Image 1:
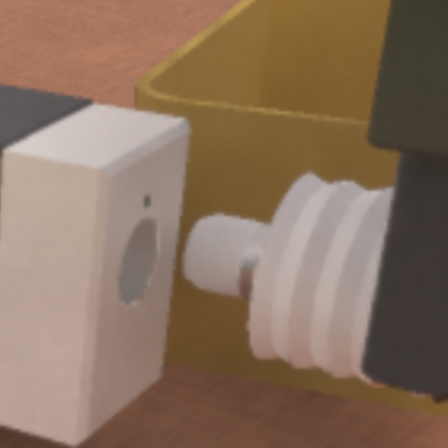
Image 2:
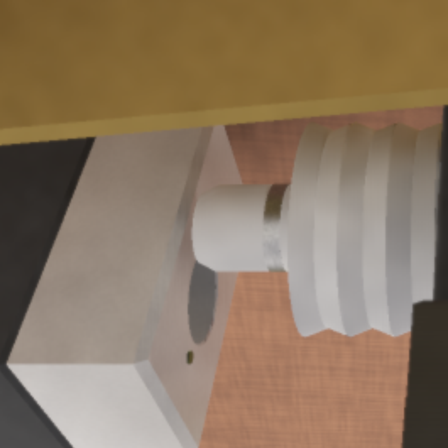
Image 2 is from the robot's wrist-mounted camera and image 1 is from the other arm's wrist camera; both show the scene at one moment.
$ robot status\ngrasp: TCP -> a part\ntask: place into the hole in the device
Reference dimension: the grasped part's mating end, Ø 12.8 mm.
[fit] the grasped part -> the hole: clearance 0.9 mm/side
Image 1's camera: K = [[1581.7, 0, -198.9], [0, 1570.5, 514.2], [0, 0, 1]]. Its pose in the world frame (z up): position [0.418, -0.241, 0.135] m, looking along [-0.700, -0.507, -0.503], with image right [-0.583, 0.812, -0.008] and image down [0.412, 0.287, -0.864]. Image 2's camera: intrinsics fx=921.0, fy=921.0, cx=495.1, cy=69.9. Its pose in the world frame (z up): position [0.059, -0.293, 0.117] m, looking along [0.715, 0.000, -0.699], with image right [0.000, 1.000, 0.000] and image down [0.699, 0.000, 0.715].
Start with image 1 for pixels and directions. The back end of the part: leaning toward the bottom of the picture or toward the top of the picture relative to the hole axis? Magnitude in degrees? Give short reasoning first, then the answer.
Tip at [196, 248]
30 mm back along its center line: [372, 286]
If it were straight, that would be at [372, 286]
The difference has a component of 0.0 px toward the bottom of the picture
At about 6.37 px/mm, that's 0.0 / 6.37 = 0.0 mm
Its back end leans asin(0.0 / 30) = 0° that way
Answer: 0 degrees
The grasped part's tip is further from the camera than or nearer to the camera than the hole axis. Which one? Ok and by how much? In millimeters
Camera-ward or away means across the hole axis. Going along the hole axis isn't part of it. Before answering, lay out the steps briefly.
Image 1: tip at [196, 248], hole at [139, 262]
Image 2: tip at [203, 227], hole at [203, 296]
Let g be the gap along the axis, d the offset away from image 1's camera, and s the offset downward in image 1
s ≈ -4.1 mm
In image 1 it looks 8.7 mm out along the axis: 0.93 g + 0.37 d = 8.7
In image 2 it looks -9.9 mm across the axis (down is positive): -0.79 d - 0.61 s = -9.9
Solving: g = 3.1 mm, d = 15.7 mm
Answer: 15.7 mm further
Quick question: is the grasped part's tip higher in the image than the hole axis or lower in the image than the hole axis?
higher
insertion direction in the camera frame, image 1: [-0.81, -0.29, 0.51]
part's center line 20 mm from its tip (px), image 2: [339, 227]
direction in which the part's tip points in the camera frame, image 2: [-1.00, 0.00, 0.00]
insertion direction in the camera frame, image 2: [-1.00, 0.00, 0.00]
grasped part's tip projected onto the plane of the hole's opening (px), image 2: [182, 227]
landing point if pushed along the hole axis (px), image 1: [179, 245]
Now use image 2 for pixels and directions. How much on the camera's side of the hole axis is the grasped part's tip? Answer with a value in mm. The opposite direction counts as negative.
+12.5
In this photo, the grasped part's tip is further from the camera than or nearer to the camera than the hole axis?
nearer
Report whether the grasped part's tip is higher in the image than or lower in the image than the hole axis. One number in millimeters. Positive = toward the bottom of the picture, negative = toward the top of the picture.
-10.3
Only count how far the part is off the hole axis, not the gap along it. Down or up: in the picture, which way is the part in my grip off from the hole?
up
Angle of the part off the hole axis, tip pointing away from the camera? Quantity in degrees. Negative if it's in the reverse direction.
0
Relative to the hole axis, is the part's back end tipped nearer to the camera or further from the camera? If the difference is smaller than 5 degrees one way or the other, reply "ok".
ok
